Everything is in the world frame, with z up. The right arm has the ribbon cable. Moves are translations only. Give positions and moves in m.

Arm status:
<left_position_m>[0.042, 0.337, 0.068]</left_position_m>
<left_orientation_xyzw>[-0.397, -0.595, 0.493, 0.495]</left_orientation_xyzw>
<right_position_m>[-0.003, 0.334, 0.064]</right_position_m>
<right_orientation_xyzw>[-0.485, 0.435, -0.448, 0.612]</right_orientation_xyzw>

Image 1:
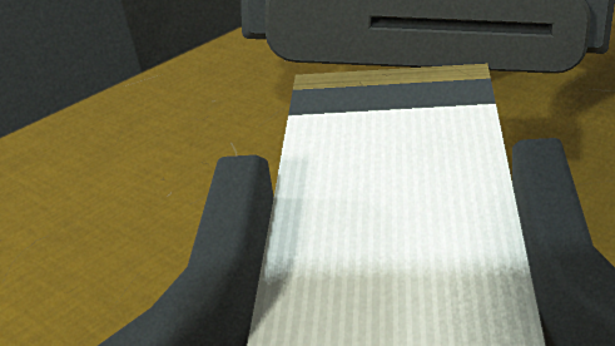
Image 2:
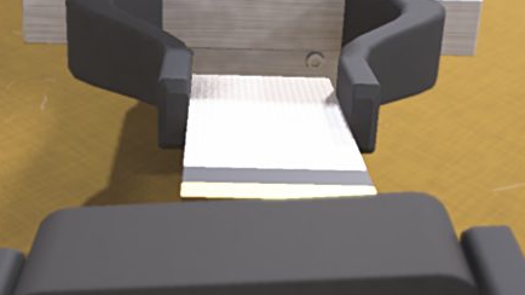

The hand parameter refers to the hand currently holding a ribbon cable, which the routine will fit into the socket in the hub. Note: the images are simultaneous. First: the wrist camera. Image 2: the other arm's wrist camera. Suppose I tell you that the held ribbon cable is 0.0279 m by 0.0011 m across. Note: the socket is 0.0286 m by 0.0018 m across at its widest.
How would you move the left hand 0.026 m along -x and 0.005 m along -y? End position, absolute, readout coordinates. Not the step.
[0.016, 0.332, 0.068]
